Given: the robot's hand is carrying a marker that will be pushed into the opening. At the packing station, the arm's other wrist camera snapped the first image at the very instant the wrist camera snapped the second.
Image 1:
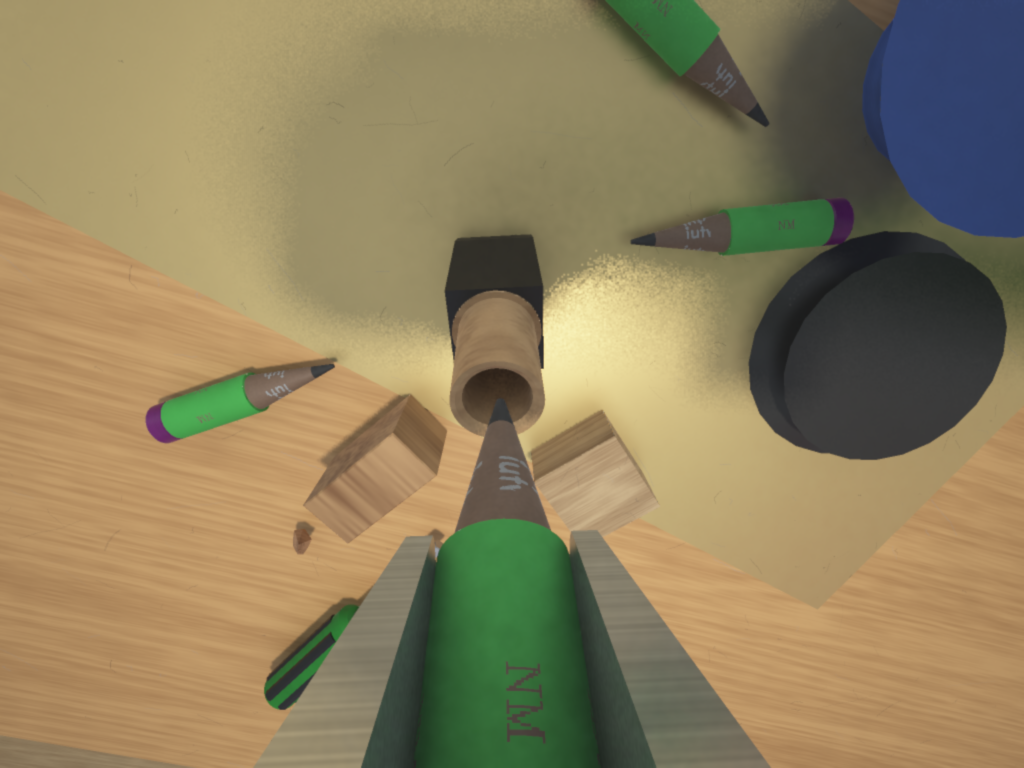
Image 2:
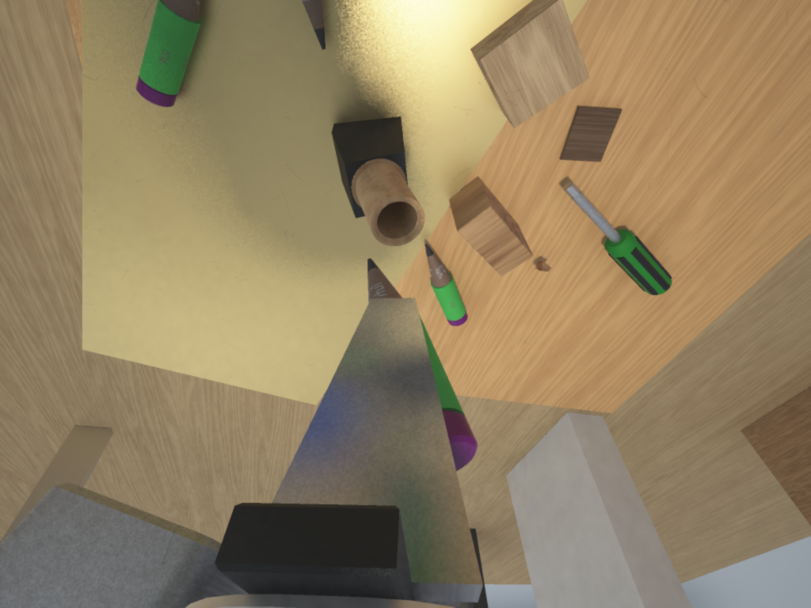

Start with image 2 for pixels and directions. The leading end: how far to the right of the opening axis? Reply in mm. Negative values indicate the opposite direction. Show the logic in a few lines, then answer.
Leading end at (369, 260), opening at (398, 222)
Gap along the axis ≈ 25.1 mm
Pushed straight in, it lands at (358, 228)
Its miss has a component of 39.2 px to the left
Scale that way ≈ 2.23 px/mm
Offset = 39.2 / 2.23 = 17.6 mm
So: -17.6
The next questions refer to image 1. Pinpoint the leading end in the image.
(500, 402)
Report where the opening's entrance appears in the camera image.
(497, 401)
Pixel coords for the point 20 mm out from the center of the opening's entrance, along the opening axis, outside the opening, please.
(497, 453)
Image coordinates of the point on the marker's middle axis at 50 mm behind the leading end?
(505, 655)
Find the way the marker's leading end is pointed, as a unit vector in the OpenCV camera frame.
[-0.04, -0.55, 0.83]
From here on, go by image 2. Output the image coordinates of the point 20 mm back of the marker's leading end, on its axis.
(381, 291)
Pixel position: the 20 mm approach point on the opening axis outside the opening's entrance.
(410, 246)
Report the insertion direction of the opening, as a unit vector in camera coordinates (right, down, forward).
[-0.28, -0.63, 0.73]
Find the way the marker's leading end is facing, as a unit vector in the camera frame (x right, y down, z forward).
[-0.28, -0.63, 0.73]
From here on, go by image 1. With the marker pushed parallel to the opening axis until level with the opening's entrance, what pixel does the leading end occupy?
(499, 340)
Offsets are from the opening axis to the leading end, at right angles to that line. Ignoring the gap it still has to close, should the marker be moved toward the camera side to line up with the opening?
No
